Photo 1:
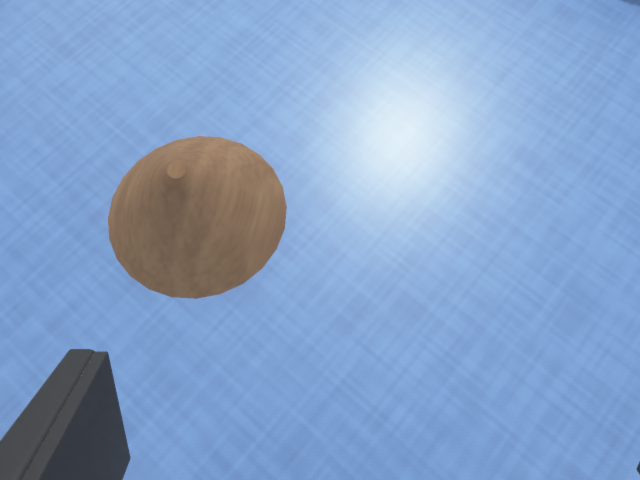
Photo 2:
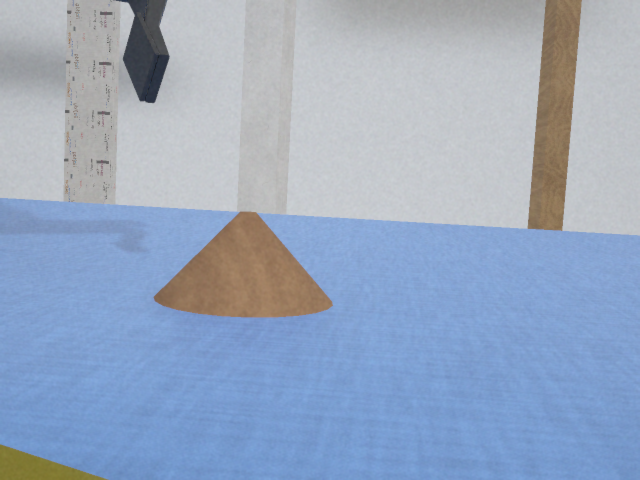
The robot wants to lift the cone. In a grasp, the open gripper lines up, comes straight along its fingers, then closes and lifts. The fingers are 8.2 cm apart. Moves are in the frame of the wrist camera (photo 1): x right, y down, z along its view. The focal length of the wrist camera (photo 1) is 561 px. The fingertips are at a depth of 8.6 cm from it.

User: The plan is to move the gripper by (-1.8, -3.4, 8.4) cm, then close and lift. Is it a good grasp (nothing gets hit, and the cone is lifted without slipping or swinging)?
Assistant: No.

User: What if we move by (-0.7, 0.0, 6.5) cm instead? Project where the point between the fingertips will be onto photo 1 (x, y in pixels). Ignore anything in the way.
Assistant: (331, 338)
